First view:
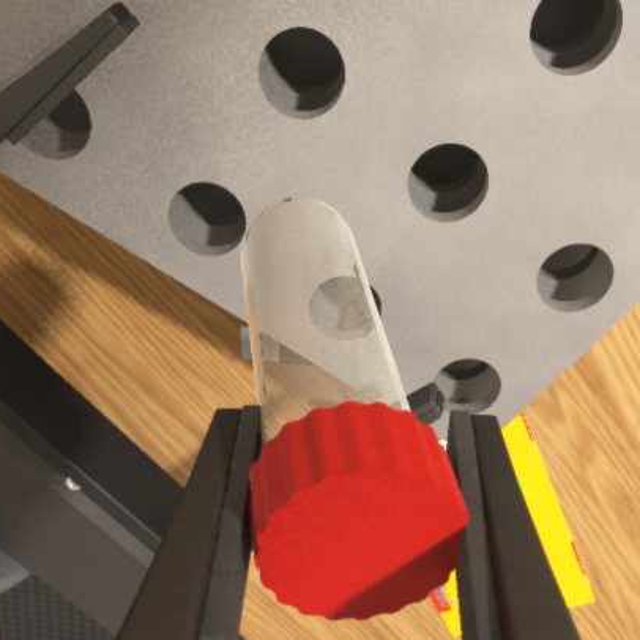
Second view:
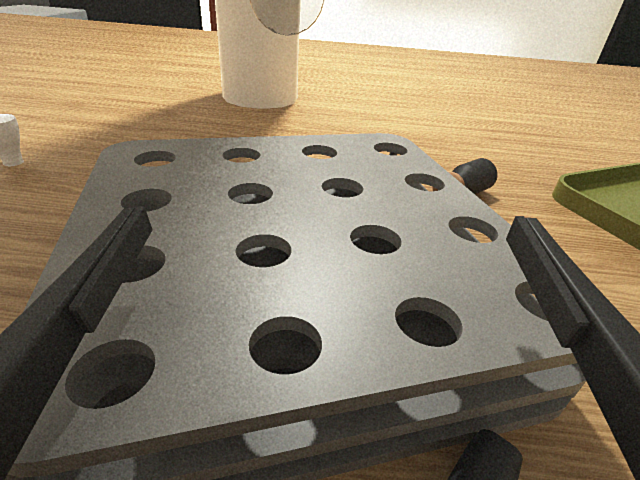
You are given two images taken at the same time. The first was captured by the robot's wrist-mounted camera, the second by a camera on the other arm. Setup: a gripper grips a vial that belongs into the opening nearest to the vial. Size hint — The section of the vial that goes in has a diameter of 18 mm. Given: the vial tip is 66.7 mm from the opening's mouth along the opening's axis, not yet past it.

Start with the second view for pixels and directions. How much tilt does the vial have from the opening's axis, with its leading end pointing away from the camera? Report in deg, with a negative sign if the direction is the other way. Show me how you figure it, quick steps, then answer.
If it were straight, the vial would be seen about 83° from end-on
It's seen about 89° from end-on
Its tail end leans 89 - 83 = 6° further from the camera, so its leading end points nearer to the camera
So: -6

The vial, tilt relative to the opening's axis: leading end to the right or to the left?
left

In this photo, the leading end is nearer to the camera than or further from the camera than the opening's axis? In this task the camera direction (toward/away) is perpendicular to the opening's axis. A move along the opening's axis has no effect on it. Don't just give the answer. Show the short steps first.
The second view: leading end at (281,34), opening at (263,249)
The first view: leading end at (292,230), opening at (301,74)
Let g be the gap along the axis, d the offset away from the second view's camera, and s the offset to the right in the second view
s ≈ 5.5 mm
In the second view it looks 52.3 mm out along the axis: 0.8 g + 0.6 d - 0.02 s = 52.3
In the first view it looks 23.0 mm out along the axis: 0.28 g - 0.83 d + 0.48 s = 23.0
Solving: g = 67.0 mm, d = -1.9 mm
So: nearer
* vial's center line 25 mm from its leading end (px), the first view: (310,310)
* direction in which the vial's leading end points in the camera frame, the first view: [-0.14, -0.66, 0.74]
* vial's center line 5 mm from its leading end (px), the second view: (284,10)
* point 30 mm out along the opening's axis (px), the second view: (261,169)
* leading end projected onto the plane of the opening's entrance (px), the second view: (280,253)
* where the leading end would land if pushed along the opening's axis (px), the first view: (314,99)
